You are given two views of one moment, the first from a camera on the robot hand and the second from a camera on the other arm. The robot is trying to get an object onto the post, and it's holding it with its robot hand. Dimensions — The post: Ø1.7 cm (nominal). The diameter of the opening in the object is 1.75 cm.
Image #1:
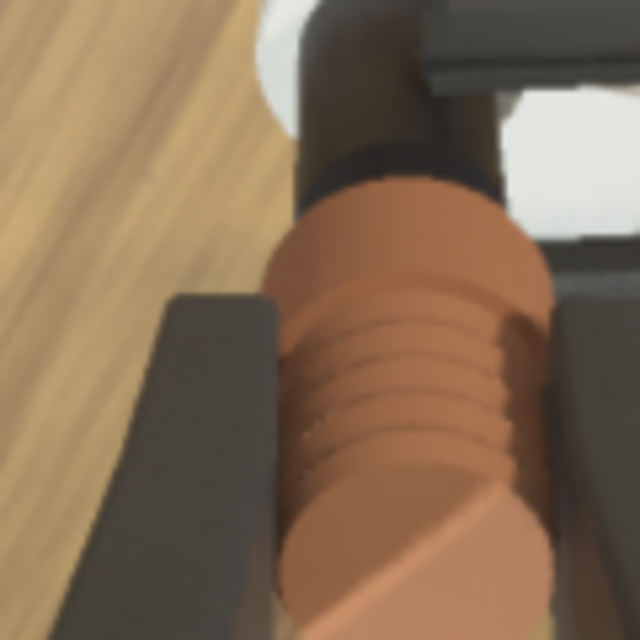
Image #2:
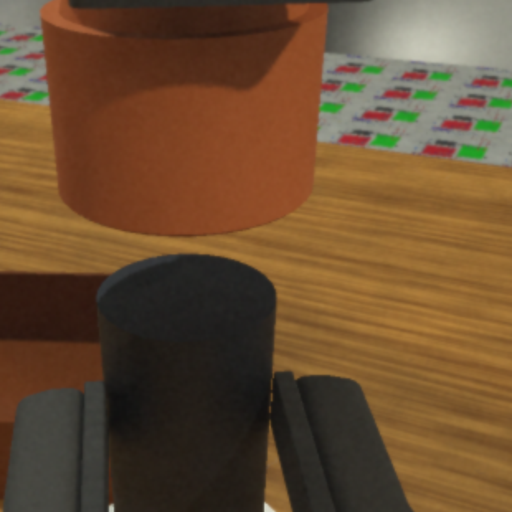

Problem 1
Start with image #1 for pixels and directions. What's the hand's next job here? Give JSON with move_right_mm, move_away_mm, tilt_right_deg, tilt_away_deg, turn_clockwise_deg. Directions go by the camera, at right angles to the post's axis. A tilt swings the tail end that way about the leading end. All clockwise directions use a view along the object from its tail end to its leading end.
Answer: {"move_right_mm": 0.0, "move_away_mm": 0.0, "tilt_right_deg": 0, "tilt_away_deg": 0, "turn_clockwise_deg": 0}
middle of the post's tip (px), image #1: [402, 238]
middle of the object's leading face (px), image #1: [405, 307]
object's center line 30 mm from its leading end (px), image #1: [414, 533]
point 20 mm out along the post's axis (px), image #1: [407, 370]
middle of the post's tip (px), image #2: [186, 293]
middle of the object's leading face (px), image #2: [185, 183]
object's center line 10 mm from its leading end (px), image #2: [183, 64]
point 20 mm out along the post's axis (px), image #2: [184, 75]
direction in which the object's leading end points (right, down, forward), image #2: [0.02, 0.82, 0.57]
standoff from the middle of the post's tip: 10.9 mm
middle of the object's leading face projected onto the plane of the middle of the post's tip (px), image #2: [186, 293]
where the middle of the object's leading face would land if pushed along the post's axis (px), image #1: [402, 238]
